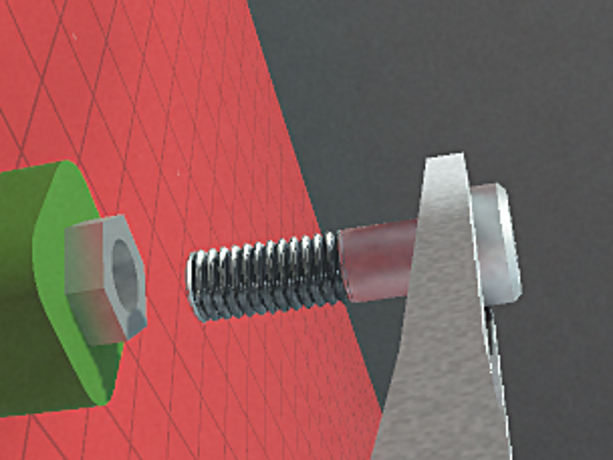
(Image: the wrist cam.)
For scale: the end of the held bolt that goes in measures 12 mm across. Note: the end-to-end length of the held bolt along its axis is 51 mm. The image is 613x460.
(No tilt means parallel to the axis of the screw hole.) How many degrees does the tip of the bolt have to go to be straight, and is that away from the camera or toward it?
3°, toward the camera

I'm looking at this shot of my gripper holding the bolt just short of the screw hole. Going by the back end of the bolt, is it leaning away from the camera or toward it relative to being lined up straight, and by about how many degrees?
Toward the camera, 3°

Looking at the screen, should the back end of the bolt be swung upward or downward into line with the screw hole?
upward

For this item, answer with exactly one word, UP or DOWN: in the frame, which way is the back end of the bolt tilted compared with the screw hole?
DOWN

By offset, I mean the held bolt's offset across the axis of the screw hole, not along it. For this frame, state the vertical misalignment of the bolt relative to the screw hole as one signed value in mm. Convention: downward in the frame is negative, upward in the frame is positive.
-4 mm
